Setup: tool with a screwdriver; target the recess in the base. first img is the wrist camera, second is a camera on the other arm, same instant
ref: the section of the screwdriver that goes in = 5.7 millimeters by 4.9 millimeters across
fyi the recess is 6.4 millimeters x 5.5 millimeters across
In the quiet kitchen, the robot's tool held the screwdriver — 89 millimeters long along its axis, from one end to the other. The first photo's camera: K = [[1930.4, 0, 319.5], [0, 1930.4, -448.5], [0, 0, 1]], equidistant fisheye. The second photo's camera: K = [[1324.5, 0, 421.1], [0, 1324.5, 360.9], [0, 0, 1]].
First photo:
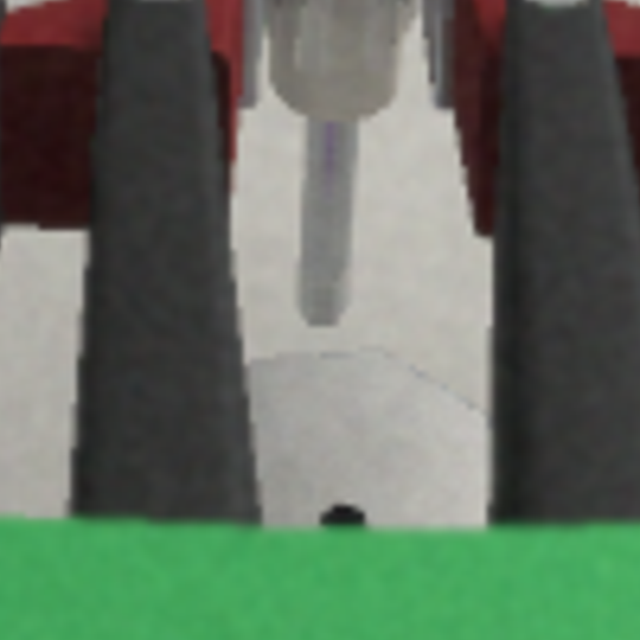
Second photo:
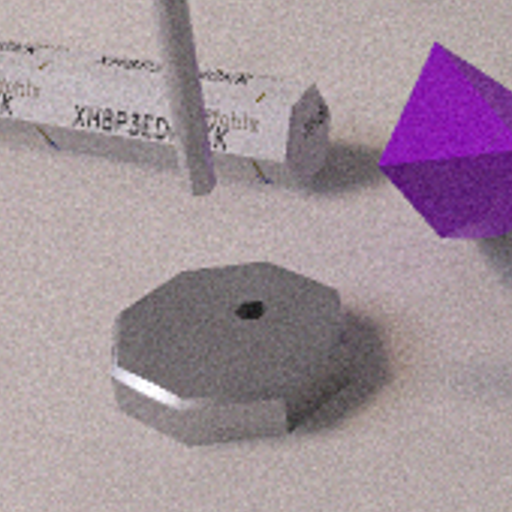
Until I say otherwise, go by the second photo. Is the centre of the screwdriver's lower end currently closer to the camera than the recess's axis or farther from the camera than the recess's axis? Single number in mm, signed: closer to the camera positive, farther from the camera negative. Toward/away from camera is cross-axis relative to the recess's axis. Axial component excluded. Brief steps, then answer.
The second photo: tip at [199, 189], recess at [251, 310]
The first photo: tip at [321, 310], recess at [344, 523]
Let g be the gap along the axis, d the offset away from the second photo's camera, and s the offset to the right in the second photo
s ≈ -5.4 mm
In the second photo it looks 21.0 mm out along the axis: 0.82 g + 0.58 d + 0.01 s = 21.0
In the first photo it looks -6.1 mm across the axis (right is positive): 0.9 d - 0.44 s = -6.1
Solving: g = 32.3 mm, d = -9.4 mm
=> +9.4
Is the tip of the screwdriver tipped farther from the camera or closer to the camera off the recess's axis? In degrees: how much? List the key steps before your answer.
If it were straight, the screwdriver would be seen about 60° from end-on
It's seen about 58° from end-on
Its top leans 60 - 58 = 2° closer to the camera, so its tip points farther from the camera
=> 2° farther
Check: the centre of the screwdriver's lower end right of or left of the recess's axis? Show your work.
Tip at [199, 189], recess at [251, 310]
Gap along the axis ≈ 32.4 mm
Pushed straight in, it lands at [226, 344]
Its miss has a component of 30.0 px left
Scale that way ≈ 5.52 px/mm
Offset = 30.0 / 5.52 = 5.4 mm
=> Left
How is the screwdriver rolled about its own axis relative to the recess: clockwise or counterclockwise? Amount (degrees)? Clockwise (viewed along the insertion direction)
Unclear from this view: probably between 4° clockwise and 30° counterclockwise. I'd look again from closer, or from another side.
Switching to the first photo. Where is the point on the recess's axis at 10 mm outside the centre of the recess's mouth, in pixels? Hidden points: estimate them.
[350, 483]
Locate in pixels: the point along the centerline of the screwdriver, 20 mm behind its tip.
[328, 199]
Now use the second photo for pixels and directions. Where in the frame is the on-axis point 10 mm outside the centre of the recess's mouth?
[244, 265]
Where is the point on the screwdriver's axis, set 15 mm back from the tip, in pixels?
[186, 108]
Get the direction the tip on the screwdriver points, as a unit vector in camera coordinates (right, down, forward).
[0.03, 0.77, 0.64]
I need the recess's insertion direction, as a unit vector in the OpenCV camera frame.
[0.05, 0.78, 0.62]
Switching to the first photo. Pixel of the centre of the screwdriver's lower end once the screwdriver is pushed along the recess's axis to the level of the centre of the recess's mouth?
[305, 456]
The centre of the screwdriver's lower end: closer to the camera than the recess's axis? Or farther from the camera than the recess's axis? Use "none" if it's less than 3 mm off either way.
Farther
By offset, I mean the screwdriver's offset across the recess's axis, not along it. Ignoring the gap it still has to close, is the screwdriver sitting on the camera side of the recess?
No
